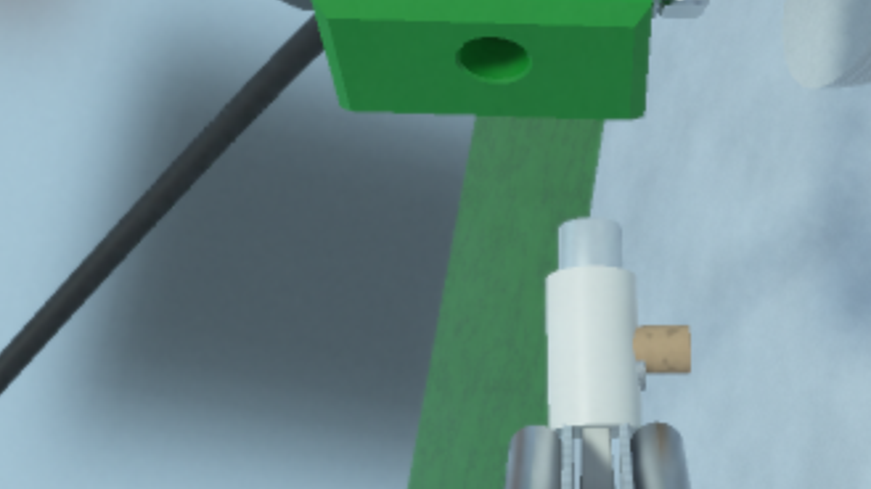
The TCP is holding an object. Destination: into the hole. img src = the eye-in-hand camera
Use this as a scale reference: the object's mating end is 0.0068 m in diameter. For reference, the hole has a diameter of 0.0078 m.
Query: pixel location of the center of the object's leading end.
[589, 226]

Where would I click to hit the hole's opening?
[493, 60]

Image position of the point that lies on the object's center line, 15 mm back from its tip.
[593, 363]

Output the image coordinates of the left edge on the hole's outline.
[458, 58]

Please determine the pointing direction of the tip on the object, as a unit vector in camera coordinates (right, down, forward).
[-0.02, -0.95, 0.32]

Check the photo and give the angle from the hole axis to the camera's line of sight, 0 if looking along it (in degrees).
53

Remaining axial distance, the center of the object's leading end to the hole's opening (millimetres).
16.8 mm

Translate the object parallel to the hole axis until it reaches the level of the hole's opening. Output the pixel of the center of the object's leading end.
[595, 99]

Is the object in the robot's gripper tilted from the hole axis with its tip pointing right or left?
Left

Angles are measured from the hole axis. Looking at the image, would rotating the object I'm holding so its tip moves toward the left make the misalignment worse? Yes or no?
Yes

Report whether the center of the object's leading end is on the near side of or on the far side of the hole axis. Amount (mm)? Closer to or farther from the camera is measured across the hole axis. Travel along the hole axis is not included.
6.1 mm to the far side

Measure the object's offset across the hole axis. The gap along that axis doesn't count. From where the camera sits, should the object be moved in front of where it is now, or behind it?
in front

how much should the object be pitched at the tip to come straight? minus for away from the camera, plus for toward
-12°

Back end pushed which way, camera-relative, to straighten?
Toward the camera.
